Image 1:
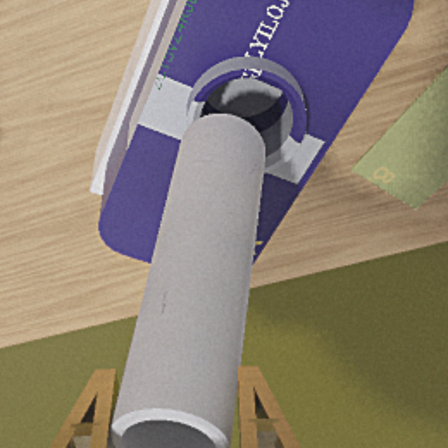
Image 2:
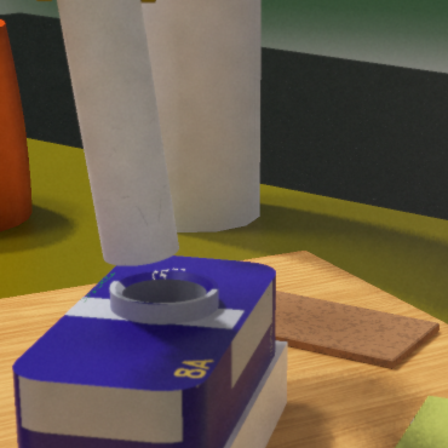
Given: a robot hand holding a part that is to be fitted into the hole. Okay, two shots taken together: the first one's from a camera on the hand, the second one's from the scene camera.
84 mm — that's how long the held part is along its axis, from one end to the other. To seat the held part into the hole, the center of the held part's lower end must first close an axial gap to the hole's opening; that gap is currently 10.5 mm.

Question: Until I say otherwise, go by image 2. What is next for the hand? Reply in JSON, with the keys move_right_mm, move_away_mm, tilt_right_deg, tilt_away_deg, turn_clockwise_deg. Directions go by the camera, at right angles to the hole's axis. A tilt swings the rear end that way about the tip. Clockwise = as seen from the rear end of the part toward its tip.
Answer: {"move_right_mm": 6.1, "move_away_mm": 1.0, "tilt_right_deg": 7, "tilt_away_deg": 2, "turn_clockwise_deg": 0}
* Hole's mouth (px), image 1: (246, 126)
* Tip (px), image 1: (222, 152)
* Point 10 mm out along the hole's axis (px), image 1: (248, 149)
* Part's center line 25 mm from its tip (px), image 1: (210, 220)
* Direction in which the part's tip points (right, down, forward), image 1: [0.11, -0.79, 0.61]
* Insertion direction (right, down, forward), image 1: [-0.02, -0.79, 0.62]
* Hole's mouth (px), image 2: (164, 286)
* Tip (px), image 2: (141, 252)
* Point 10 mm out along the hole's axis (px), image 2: (163, 252)
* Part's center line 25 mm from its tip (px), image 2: (126, 165)
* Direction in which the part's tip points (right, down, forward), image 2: [0.06, 0.92, 0.40]
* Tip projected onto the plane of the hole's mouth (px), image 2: (142, 288)
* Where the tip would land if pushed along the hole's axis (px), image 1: (221, 127)
